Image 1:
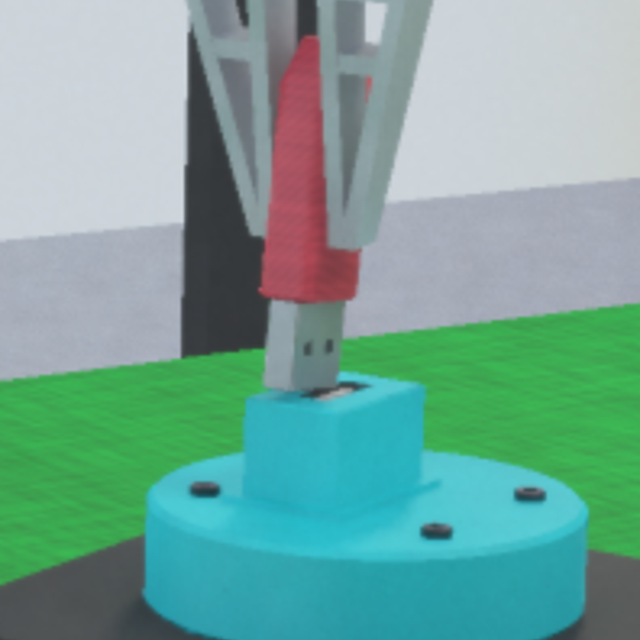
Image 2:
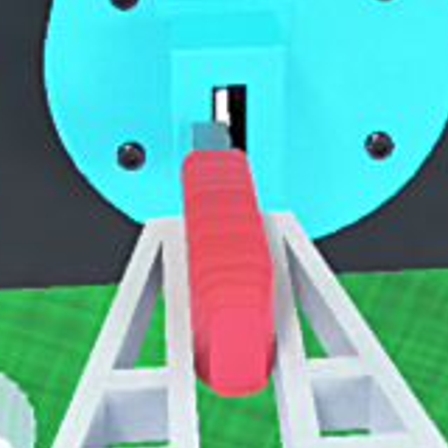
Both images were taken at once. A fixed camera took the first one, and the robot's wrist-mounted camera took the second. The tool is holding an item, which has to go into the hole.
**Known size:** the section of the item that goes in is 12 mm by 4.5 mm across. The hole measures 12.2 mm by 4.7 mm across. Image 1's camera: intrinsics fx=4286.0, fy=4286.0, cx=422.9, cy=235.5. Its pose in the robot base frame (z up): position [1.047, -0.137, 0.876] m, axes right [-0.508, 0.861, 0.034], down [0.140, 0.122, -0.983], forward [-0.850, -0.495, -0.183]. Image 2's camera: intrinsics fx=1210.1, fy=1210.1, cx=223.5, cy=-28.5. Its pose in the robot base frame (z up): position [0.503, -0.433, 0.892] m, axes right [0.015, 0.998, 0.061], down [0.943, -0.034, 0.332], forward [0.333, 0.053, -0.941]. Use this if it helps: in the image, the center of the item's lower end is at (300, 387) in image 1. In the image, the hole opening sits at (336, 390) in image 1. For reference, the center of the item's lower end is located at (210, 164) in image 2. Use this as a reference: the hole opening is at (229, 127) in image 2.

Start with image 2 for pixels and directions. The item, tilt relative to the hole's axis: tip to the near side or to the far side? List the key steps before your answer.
Tip at (210, 164)
30 mm back along its center line: (225, 271)
If it were straight, that would be at (224, 299)
The difference has a component of 26.8 px to the near side
At about 8.05 px/mm, that's 26.8 / 8.05 = 3.3 mm
Its rear end leans asin(3.3 / 30) = 6° that way, so its tip points to the far side
=> Far side
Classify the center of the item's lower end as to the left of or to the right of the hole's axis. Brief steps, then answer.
Tip at (210, 164), hole at (229, 127)
Gap along the axis ≈ 0.8 mm
Pushed straight in, it lands at (209, 161)
Its miss has a component of 23.8 px left
Scale that way ≈ 7.7 px/mm
Offset = 23.8 / 7.7 = 3.1 mm
=> Left
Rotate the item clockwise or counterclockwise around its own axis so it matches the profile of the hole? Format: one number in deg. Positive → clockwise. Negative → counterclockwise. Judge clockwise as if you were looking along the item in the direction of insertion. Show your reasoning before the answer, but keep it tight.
Across its tip, its midline runs from (192, 164) to (227, 163)
Matched to the hole, that would run from (192, 164) to (227, 163)
So it's rolled about 0°
=> 0
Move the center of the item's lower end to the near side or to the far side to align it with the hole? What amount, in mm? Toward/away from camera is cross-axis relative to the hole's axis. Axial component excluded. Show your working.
Image 2: tip at (210, 164), hole at (229, 127)
Image 1: tip at (300, 387), hole at (336, 390)
Let g be the gap along the axis, d the offset away from image 2's camera, and s the offset to the right in image 2
s ≈ -3.1 mm
In image 2 it looks 4.3 mm out along the axis: 0.45 g + 0.89 d + 0.02 s = 4.3
In image 1 it looks 0.2 mm out along the axis: 0.98 g - 0.2 d - 0.1 s = 0.2
Solving: g = 0.8 mm, d = 4.5 mm
=> Near side, 4.5 mm
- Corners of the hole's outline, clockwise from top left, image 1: (296, 396), (345, 380), (375, 385), (326, 401)
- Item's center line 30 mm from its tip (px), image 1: (321, 161)
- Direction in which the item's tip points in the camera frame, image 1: [-0.10, 0.99, 0.09]
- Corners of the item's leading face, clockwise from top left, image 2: (191, 121), (226, 119), (228, 206), (194, 207)
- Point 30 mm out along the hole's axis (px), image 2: (248, 255)
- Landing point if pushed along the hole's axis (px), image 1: (299, 393)
